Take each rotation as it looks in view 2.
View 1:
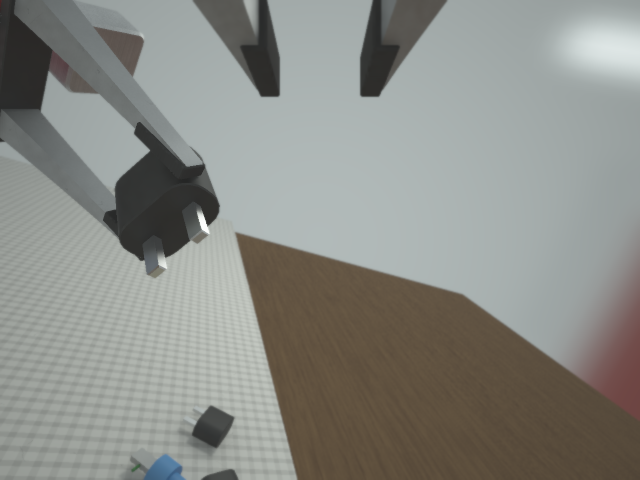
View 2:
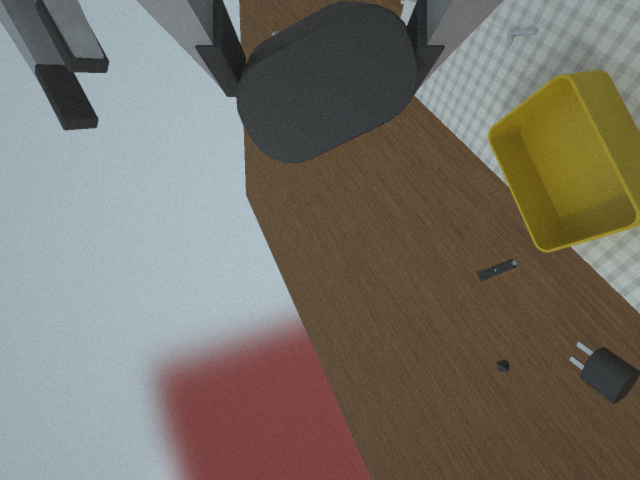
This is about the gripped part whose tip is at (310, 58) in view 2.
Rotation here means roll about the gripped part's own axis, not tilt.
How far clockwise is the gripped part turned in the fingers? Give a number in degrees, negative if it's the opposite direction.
-25

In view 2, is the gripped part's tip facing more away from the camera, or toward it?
Away
